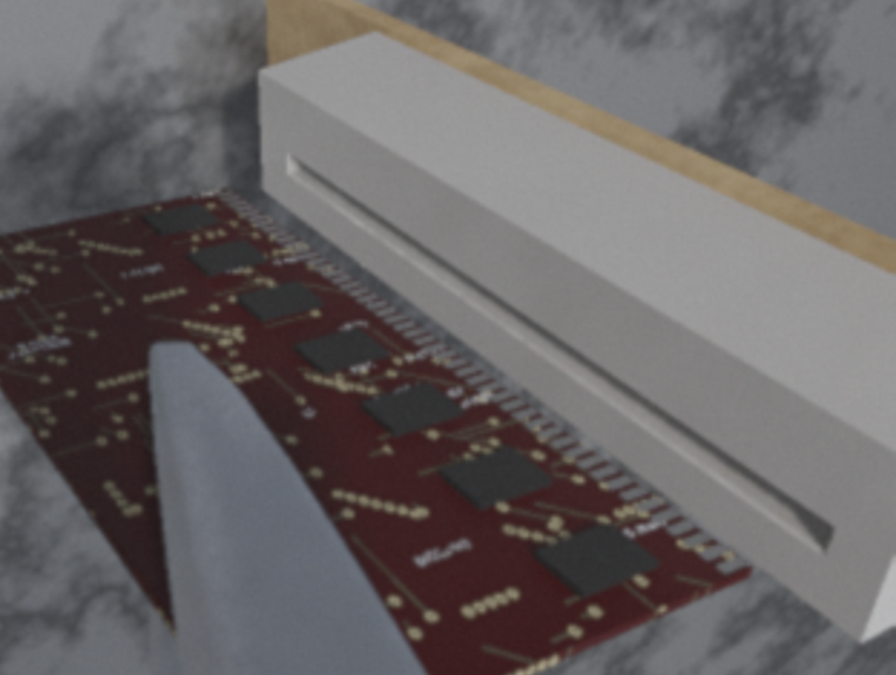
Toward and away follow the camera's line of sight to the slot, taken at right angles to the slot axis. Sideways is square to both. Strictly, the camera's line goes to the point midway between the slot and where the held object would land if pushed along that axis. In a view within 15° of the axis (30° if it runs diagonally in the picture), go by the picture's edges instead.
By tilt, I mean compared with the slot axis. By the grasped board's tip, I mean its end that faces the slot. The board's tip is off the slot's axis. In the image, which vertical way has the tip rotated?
Down
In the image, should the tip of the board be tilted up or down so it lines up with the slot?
up
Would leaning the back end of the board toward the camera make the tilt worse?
Yes
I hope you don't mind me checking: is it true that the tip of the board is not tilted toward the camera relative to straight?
Yes
